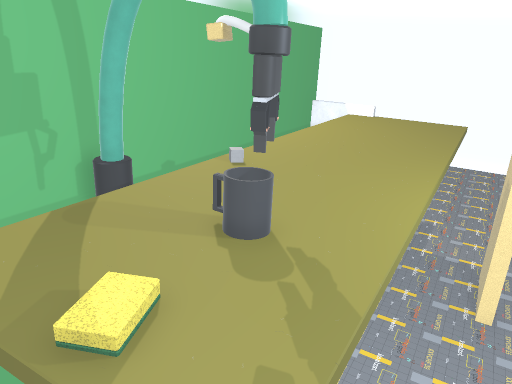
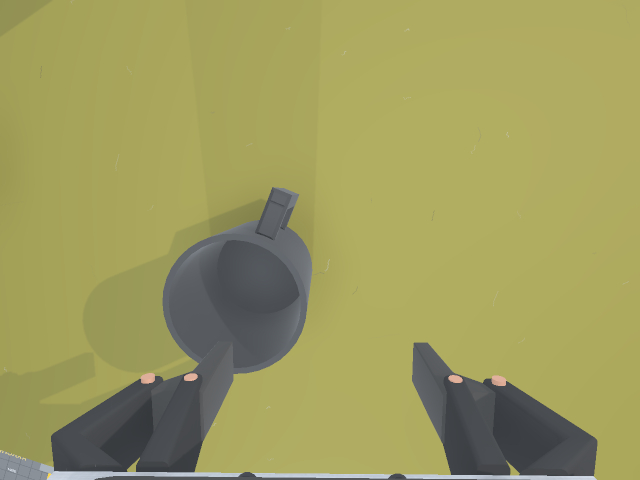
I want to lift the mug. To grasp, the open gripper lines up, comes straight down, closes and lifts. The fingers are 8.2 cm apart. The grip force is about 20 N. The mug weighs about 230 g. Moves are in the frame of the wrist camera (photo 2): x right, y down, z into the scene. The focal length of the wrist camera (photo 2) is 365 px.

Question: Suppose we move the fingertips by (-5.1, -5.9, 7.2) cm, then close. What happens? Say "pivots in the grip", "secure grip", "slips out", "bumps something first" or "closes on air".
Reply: secure grip

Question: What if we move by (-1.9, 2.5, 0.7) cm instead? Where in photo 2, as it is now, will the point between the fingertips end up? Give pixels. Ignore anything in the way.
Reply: (282, 409)

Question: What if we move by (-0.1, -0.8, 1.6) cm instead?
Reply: (320, 335)

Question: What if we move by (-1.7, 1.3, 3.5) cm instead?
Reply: (290, 363)

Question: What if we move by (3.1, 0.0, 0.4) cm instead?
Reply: (389, 358)
